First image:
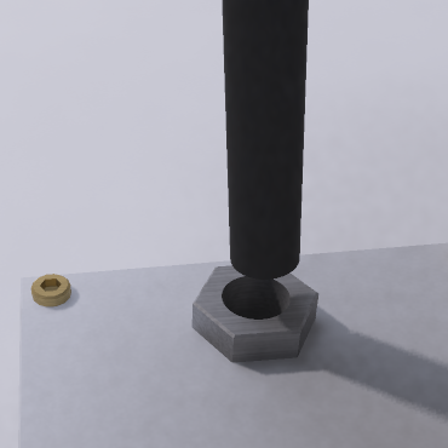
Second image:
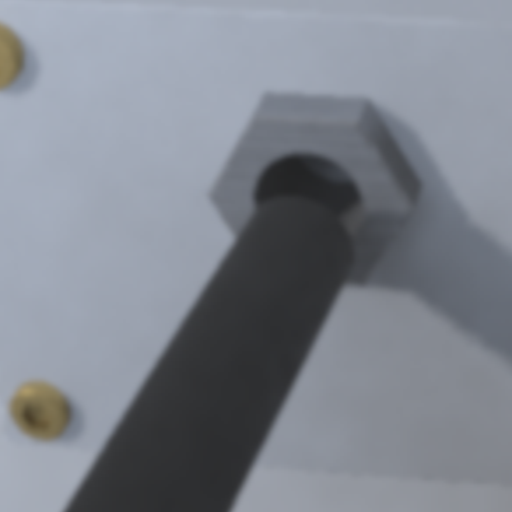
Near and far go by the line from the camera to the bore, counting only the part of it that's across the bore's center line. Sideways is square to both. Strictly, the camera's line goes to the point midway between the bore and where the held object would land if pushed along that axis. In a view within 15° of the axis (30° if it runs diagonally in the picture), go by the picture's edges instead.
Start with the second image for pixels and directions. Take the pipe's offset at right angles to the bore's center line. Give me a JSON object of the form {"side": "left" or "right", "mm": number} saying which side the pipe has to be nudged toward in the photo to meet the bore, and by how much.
{"side": "left", "mm": 0.8}

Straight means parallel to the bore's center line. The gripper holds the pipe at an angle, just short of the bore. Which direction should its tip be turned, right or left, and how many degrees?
Left, 3 degrees

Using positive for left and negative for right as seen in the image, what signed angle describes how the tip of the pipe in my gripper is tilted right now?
-3°
